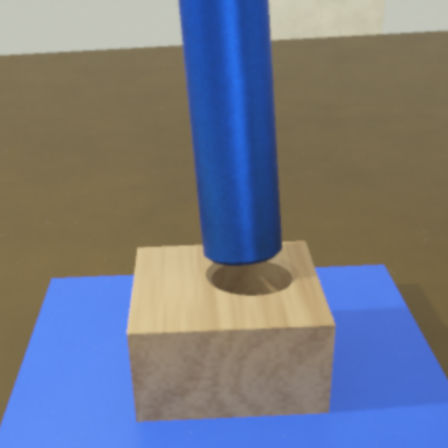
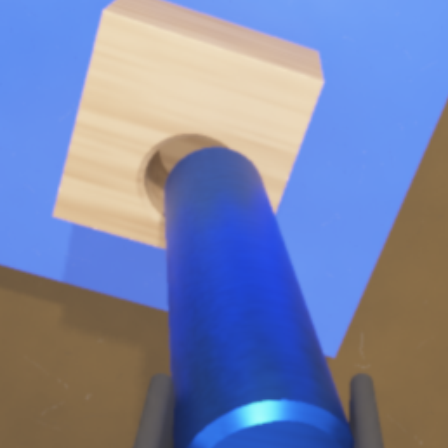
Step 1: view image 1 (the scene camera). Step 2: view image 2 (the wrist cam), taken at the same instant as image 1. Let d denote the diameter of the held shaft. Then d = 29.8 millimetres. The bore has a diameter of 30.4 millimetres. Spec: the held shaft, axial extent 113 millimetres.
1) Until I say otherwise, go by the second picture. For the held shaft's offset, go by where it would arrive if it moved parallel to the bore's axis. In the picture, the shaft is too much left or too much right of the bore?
Too much right
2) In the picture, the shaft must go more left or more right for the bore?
More left
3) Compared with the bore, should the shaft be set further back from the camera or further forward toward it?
Further back
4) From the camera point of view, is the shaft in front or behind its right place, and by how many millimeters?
In front, 2.3 mm
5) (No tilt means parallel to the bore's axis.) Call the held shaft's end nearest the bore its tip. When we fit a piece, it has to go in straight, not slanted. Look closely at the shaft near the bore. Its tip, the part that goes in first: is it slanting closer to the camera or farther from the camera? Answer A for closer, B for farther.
B
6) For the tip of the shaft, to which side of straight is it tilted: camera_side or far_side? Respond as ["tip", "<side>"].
["tip", "far_side"]
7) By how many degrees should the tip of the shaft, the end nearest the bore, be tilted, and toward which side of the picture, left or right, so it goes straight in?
9° to the right
